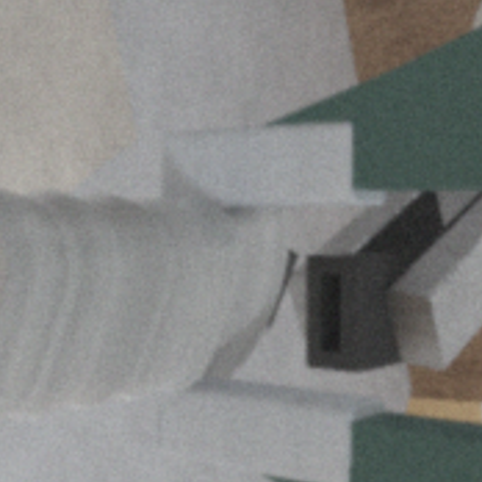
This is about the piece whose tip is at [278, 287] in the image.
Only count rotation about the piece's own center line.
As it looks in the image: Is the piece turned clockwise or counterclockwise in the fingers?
Clockwise

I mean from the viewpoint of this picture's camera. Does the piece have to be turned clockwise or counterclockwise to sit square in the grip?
Counterclockwise

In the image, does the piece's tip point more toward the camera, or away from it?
Away
